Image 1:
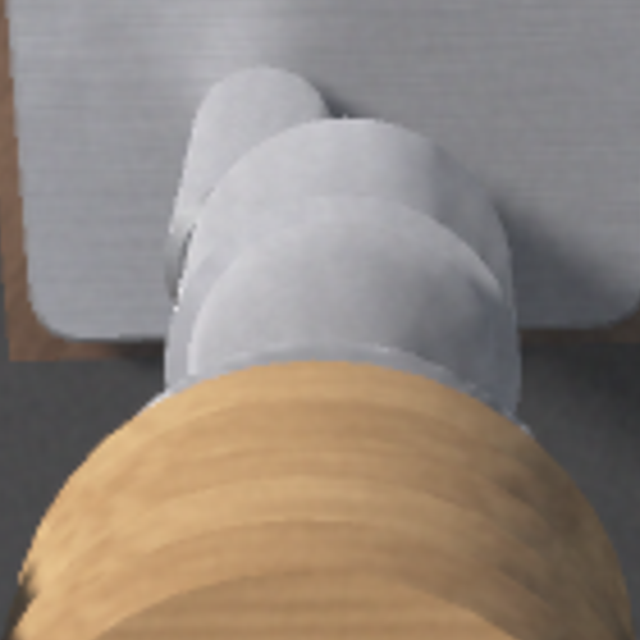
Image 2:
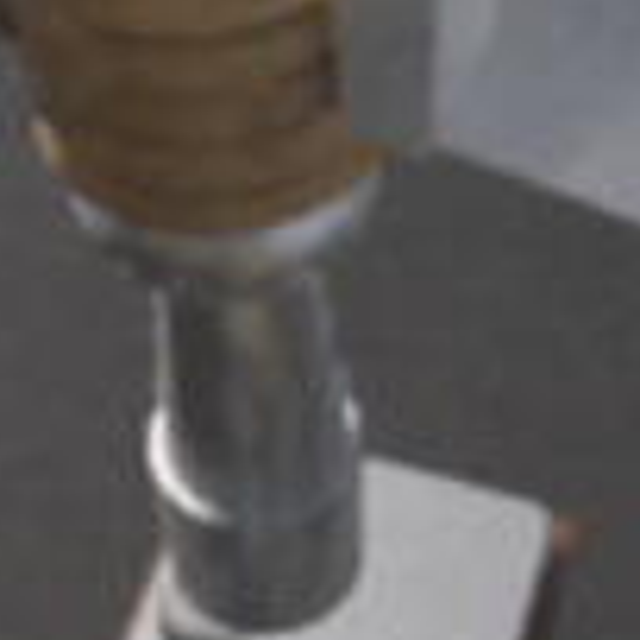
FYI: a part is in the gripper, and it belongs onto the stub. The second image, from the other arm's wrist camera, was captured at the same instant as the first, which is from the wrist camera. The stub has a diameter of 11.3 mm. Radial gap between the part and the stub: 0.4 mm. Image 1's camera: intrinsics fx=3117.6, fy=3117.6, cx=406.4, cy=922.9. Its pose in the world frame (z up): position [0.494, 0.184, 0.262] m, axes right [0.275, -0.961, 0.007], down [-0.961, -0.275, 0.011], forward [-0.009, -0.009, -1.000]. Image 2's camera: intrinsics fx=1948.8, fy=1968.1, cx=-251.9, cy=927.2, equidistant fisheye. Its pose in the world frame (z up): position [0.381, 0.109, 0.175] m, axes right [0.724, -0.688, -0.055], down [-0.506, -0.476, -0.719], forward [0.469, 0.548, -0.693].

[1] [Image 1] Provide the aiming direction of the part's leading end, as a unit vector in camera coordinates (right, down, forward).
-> [0.00, -0.45, 0.89]

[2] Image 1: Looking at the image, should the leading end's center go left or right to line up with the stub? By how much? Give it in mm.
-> 6.6 mm left

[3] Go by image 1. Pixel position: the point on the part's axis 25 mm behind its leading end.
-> (341, 400)

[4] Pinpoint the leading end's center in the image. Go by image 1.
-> (349, 280)

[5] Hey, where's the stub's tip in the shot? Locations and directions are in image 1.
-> (248, 270)

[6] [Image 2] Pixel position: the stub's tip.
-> (206, 600)

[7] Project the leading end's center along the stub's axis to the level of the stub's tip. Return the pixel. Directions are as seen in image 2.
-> (268, 605)

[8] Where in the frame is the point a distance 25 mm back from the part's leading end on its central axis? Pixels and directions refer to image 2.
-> (252, 405)

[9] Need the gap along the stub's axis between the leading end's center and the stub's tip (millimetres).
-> 10.2

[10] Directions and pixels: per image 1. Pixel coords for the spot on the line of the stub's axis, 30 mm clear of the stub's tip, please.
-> (234, 389)

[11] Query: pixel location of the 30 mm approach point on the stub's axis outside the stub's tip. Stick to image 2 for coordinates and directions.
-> (191, 429)

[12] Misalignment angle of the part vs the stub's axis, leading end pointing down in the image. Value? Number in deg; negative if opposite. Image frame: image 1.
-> -2

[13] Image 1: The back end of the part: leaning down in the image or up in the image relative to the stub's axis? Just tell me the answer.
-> down

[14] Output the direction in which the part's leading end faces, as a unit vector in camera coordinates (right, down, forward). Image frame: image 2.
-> [0.28, 0.38, 0.88]

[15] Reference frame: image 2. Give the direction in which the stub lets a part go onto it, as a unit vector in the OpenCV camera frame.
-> [0.25, 0.40, 0.88]

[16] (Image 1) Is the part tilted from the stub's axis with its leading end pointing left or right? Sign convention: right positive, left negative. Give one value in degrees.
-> 1

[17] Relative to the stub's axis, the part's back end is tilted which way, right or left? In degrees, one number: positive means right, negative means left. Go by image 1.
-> -1

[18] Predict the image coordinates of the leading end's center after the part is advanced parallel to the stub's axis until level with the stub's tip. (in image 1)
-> (348, 244)

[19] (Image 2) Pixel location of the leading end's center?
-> (267, 551)

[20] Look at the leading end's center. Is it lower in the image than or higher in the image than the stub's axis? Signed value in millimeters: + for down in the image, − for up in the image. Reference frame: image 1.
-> -1.7

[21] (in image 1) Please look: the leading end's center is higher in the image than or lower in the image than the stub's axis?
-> higher
